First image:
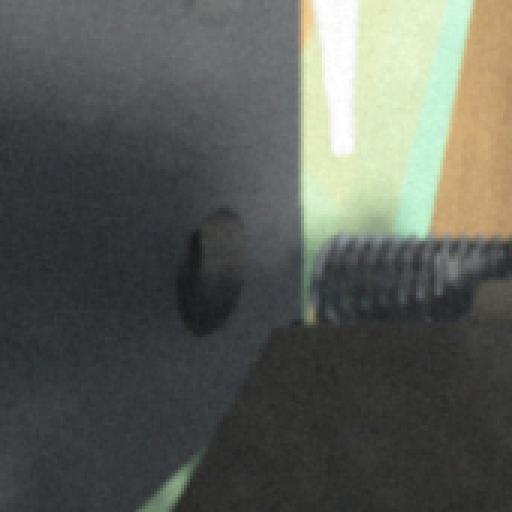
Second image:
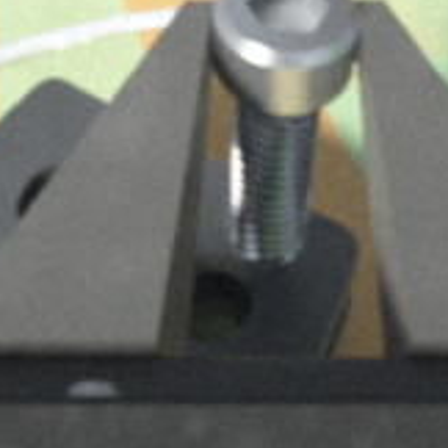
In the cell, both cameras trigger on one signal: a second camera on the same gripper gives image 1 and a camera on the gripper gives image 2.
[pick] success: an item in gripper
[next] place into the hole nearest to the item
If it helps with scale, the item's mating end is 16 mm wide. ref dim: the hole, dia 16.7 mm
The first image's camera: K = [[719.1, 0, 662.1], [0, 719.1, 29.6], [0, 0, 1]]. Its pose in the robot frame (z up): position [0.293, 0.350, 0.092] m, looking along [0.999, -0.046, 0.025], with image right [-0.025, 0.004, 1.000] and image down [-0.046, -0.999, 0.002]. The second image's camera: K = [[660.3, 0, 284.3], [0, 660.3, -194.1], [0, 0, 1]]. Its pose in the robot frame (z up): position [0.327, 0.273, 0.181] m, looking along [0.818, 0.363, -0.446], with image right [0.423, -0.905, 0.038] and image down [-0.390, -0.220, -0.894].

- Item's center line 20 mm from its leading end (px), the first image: [461, 284]
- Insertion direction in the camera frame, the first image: [-1.00, 0.00, -0.03]
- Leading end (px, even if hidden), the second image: [266, 230]
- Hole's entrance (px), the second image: [212, 294]
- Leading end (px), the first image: [327, 285]
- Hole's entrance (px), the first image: [215, 270]
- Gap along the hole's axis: 10 mm
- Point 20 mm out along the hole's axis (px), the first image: [363, 269]
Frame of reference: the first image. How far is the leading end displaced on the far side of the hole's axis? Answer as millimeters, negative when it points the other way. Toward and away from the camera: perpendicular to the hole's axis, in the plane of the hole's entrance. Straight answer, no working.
12
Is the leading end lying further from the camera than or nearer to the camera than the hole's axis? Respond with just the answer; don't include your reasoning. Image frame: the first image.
Further
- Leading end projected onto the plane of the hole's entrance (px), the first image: [258, 286]
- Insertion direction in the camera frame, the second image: [-0.04, 0.89, 0.45]
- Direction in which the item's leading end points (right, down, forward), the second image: [-0.07, 0.91, 0.41]
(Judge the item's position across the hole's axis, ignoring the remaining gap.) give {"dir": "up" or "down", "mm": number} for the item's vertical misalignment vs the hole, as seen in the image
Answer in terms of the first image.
{"dir": "down", "mm": 2}
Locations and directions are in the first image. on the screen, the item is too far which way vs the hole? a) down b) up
a
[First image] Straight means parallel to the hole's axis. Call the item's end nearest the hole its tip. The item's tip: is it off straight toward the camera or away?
Toward, by 2.9°.
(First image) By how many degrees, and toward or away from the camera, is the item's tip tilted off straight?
2.9 degrees, toward the camera.
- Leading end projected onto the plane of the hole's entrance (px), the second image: [264, 260]
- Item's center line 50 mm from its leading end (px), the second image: [284, 43]
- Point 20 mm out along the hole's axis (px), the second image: [211, 234]
